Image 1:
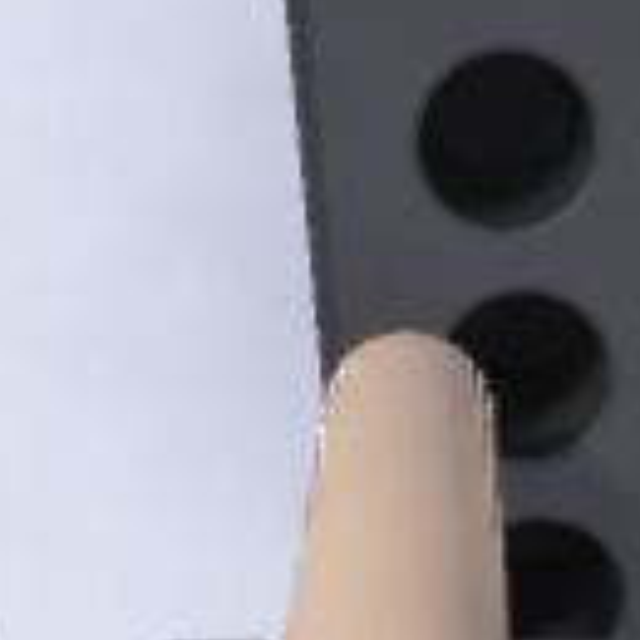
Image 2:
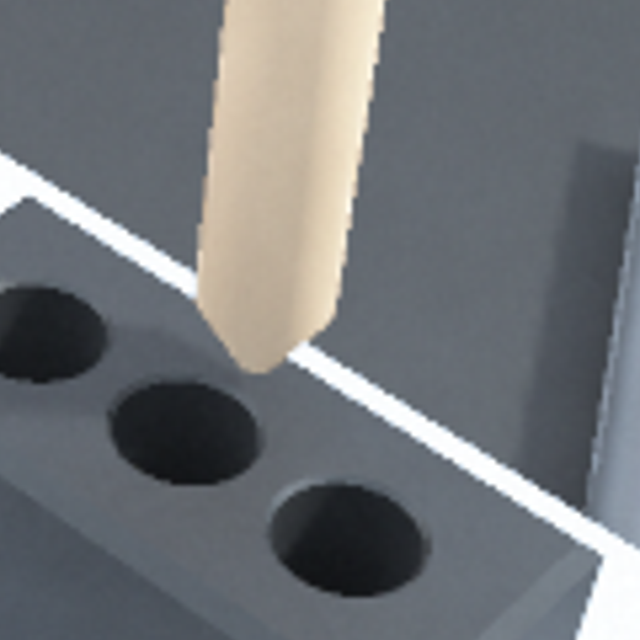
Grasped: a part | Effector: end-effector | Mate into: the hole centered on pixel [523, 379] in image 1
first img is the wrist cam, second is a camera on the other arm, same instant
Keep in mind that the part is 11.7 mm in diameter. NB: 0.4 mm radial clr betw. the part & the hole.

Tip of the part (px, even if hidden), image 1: (408, 390)
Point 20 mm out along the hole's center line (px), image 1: (532, 446)
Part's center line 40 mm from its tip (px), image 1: (399, 571)
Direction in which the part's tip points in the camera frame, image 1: [0.00, -0.36, 0.93]
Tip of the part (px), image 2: (256, 359)
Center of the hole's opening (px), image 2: (186, 427)
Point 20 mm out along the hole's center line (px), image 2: (214, 245)
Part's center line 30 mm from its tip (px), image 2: (295, 66)
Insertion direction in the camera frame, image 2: [-0.05, 0.72, 0.70]
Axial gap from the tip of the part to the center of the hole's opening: 2.7 mm
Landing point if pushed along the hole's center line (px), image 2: (252, 382)
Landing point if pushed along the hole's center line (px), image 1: (409, 381)

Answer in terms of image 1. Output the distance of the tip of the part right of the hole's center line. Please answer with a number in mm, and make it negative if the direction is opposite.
-8.2

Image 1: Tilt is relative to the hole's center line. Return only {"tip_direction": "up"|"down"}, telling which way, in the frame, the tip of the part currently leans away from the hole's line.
{"tip_direction": "up"}
